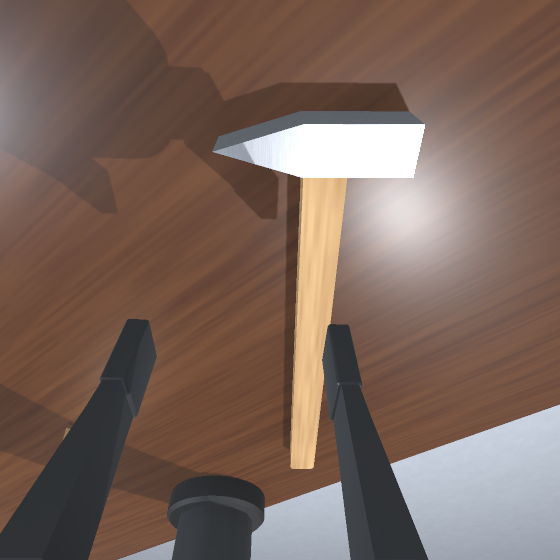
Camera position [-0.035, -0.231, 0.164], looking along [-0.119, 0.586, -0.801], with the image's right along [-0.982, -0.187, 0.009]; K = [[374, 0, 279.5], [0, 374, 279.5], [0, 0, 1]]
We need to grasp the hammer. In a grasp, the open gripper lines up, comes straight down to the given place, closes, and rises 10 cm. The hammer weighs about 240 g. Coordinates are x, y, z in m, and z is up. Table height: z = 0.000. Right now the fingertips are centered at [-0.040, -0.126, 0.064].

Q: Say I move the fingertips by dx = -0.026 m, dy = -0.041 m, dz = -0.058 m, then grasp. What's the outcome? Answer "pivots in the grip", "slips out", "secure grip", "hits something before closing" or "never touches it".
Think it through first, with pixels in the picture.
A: Open fingertips: [245, 188] and [390, 193]
Their height above the table: 0.006 m
Way in: clear.
The fingers overlap it by 0.009 m from their tips.
Width at the pads: 0.018 m
Once gripped, the pads press on it head-on.
Weight: about 240 g
Center of mass: [327, 194], 0.002 m horizontally from the middle of where it's gripped
The pads can hold that.
Answer: secure grip

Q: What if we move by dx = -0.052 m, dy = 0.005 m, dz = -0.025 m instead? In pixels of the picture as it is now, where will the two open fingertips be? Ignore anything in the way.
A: [284, 321] and [425, 325]
